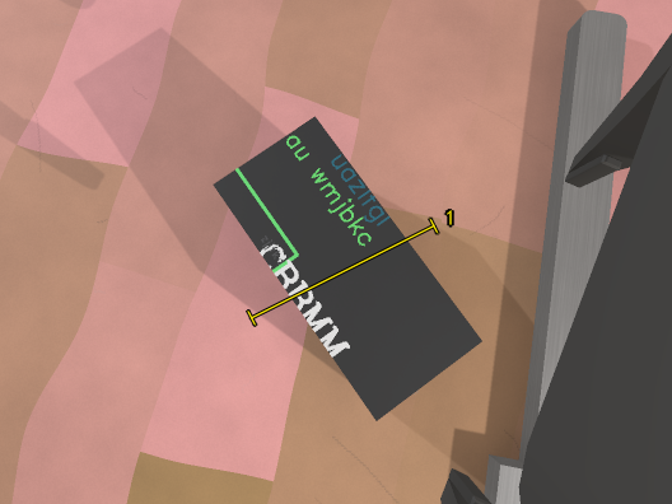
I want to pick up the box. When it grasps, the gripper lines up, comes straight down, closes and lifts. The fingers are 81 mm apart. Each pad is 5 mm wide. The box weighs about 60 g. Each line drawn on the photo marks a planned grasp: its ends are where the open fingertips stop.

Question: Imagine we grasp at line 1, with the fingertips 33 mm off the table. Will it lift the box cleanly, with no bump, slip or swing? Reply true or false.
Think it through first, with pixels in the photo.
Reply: Open fingertips: [251, 317] and [433, 225]
Way in: clear.
The fingers overlap it by 20 mm from their tips.
Width at the pads: 45 mm
Once gripped, the pads press on it about 10° from head-on.
Weight: about 60 g
Center of mass: [341, 267], 2 mm horizontally from the middle of where it's gripped
The pads can hold that.
Answer: true
